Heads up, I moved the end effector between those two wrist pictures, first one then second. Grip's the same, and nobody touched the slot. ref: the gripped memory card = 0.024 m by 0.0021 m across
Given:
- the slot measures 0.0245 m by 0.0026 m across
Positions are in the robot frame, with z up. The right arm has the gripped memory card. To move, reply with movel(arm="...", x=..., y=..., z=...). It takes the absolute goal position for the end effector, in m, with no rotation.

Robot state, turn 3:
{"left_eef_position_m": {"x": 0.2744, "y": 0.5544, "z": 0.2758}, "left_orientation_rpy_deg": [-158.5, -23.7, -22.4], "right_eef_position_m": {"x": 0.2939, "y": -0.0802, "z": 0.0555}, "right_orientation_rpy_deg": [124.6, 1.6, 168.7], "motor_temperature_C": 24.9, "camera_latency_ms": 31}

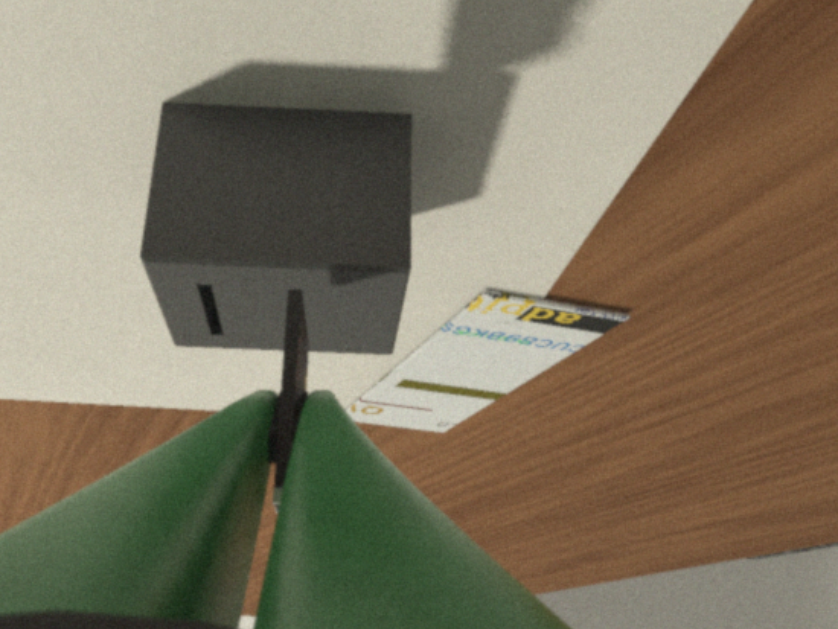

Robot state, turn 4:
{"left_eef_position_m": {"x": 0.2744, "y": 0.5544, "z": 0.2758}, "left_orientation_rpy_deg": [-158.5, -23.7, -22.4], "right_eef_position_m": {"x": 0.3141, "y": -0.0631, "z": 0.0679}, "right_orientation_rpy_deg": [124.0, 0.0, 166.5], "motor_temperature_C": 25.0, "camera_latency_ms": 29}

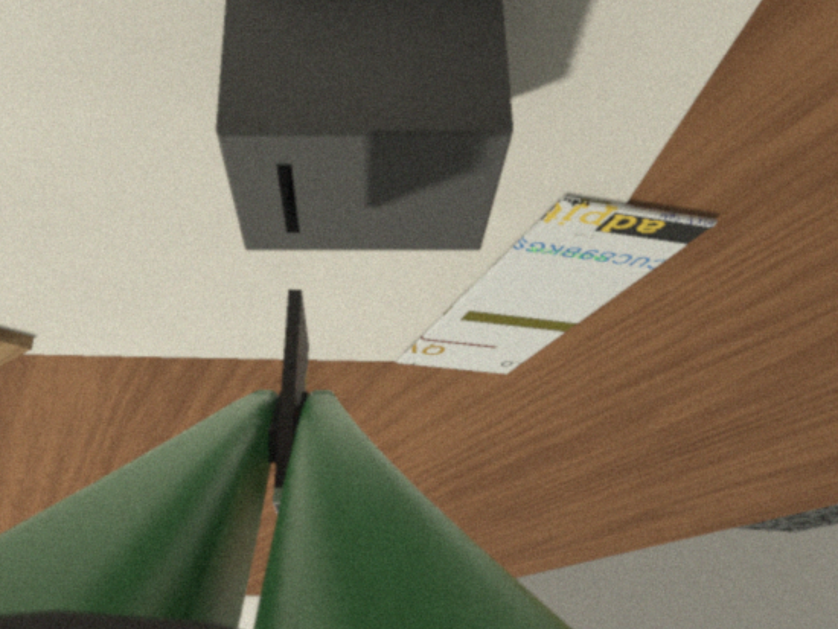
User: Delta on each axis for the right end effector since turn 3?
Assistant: {"x": 0.0202, "y": 0.0171, "z": 0.0124}

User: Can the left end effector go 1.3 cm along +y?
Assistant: movel(arm="left", x=0.2744, y=0.5674, z=0.2758)

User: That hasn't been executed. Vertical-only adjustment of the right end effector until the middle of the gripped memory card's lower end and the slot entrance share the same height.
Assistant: movel(arm="right", x=0.3141, y=-0.0631, z=0.0457)
